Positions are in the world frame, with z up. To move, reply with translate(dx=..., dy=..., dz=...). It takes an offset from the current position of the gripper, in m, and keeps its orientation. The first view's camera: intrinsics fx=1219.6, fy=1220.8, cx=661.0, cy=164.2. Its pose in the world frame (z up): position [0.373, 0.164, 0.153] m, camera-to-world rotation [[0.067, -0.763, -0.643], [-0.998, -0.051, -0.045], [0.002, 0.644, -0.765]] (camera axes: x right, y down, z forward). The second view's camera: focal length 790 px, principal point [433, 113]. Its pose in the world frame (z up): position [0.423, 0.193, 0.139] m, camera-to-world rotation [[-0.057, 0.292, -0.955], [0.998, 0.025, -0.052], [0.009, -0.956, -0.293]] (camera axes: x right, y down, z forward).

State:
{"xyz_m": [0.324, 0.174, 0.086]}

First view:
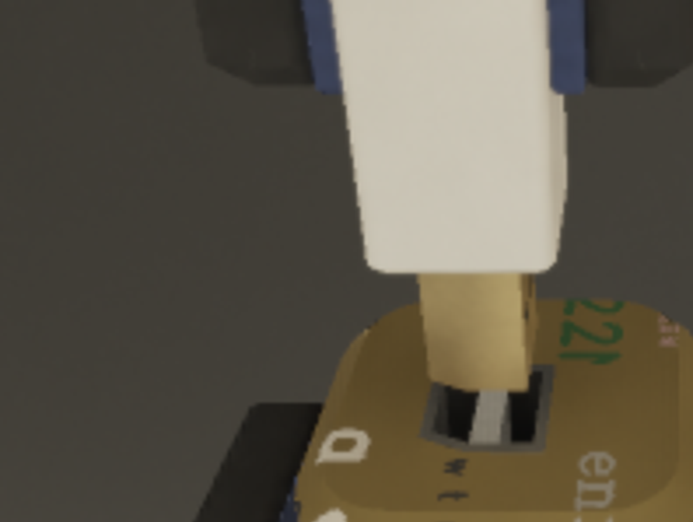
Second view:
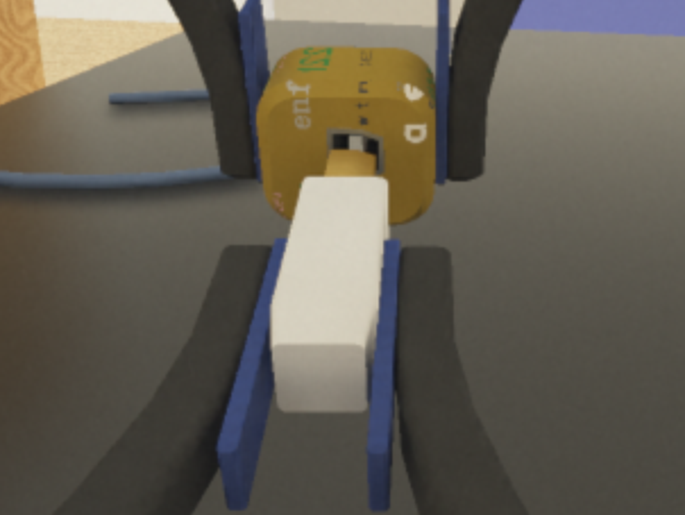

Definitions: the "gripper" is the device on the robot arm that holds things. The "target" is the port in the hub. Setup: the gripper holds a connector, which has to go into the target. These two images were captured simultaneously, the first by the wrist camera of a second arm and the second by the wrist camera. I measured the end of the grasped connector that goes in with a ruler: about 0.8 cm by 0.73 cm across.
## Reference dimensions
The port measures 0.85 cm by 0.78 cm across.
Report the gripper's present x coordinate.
0.324
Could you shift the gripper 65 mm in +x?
translate(dx=0.065, dy=0.000, dz=0.000)
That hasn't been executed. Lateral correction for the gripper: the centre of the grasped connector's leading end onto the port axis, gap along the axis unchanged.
translate(dx=0.000, dy=0.000, dz=0.000)
